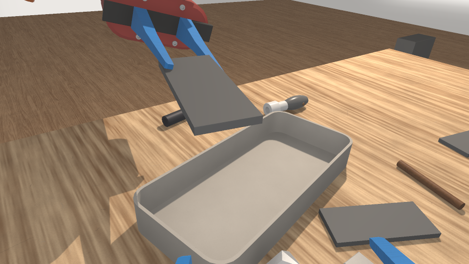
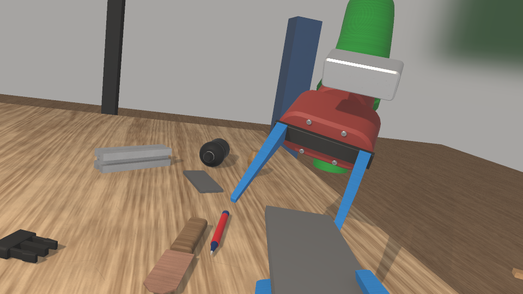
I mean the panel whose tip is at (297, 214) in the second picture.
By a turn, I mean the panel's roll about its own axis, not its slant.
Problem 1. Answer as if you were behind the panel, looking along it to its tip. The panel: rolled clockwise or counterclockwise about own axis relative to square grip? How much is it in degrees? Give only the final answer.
clockwise, 15°
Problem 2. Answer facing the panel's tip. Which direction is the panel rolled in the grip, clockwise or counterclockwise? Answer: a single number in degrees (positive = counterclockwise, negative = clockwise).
15
